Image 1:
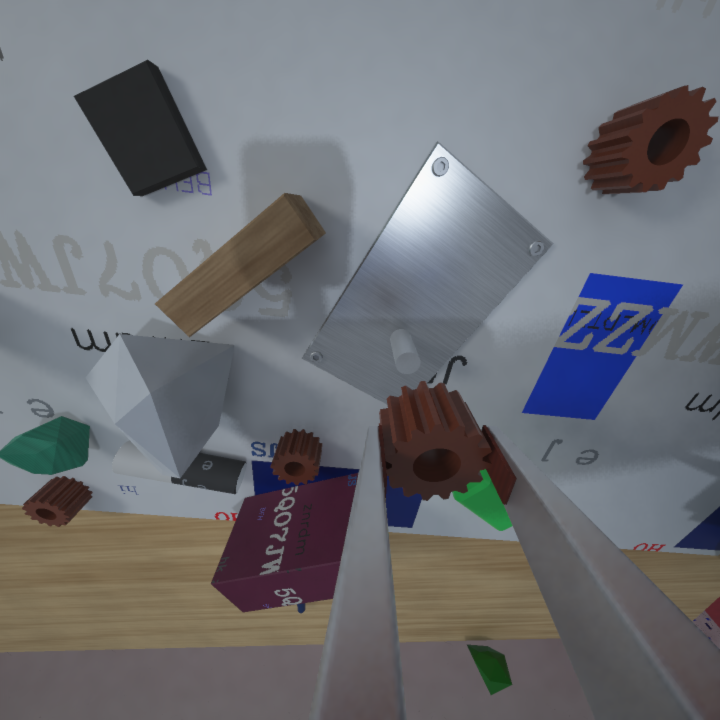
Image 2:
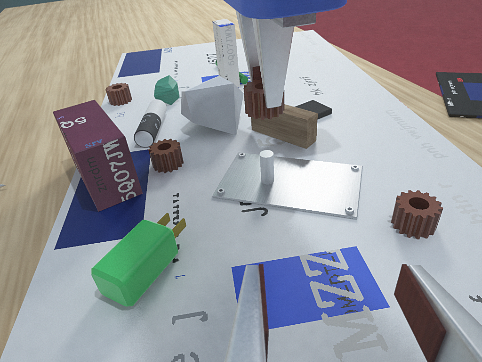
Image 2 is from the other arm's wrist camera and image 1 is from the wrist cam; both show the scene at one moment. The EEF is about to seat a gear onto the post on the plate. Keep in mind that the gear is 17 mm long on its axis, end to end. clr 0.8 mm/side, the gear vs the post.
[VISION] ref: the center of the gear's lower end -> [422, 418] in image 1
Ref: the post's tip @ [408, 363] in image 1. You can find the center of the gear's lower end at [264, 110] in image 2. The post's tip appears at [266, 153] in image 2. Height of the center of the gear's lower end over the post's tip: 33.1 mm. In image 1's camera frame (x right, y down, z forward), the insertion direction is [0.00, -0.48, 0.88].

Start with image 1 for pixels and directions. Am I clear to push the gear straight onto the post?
Yes. It's lined up and straight, so push it straight on.
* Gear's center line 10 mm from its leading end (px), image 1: [430, 443]
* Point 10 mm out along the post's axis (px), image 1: [412, 376]
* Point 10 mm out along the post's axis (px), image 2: [266, 141]
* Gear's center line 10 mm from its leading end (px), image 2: [264, 96]
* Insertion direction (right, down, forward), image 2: [0.08, 0.80, 0.60]
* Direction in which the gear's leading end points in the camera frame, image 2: [0.08, 0.80, 0.60]
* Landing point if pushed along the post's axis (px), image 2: [266, 153]
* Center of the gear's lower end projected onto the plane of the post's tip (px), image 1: [406, 363]
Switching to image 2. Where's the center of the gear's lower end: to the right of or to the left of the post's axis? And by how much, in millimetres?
0.0 mm
